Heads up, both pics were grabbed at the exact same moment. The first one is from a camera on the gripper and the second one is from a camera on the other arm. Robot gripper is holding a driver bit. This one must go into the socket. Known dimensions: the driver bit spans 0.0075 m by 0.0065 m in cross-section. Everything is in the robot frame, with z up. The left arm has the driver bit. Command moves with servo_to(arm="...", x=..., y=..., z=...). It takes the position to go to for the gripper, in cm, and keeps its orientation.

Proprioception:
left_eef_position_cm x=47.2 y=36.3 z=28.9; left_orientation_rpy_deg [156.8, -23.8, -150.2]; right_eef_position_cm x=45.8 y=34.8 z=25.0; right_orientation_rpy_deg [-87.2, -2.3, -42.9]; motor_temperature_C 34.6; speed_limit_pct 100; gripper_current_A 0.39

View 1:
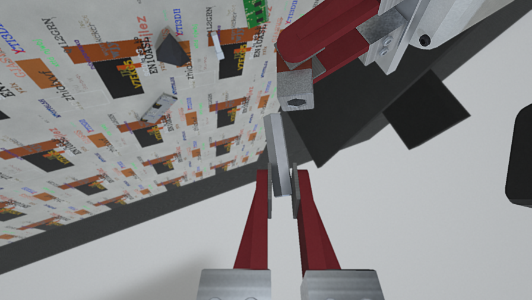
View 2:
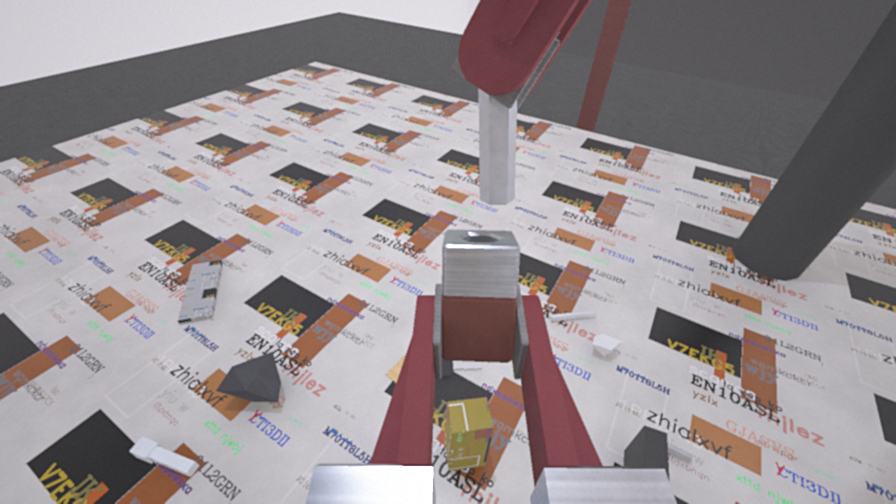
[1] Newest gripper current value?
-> 0.39 A

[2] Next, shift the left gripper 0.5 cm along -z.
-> servo_to(arm="left", x=47.2, y=36.3, z=28.4)
